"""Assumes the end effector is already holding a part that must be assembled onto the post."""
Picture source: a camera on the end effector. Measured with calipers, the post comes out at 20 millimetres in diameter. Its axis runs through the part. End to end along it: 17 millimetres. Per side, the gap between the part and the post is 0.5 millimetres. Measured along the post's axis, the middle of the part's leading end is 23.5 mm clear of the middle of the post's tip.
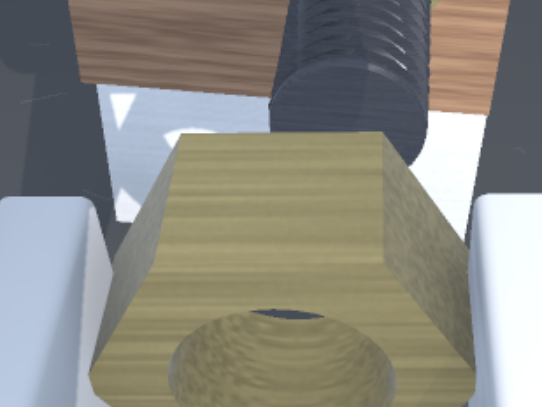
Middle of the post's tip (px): (347, 130)
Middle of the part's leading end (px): (293, 253)
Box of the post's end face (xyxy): [273, 66, 422, 187]
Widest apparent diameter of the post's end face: 149 px
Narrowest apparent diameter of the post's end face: 119 px
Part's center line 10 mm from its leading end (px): (287, 326)
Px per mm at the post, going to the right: 8.3
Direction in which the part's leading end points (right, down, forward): [0.02, -0.72, 0.69]
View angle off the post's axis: 37°
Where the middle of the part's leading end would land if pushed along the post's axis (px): (313, 116)

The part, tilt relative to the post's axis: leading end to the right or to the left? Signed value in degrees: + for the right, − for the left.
-3

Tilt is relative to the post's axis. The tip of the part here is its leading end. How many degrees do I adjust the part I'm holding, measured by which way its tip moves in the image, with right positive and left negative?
3°

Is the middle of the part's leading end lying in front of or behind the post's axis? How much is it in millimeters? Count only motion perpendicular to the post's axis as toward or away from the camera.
In front, 1.3 mm

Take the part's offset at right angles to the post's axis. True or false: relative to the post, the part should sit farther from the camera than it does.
True
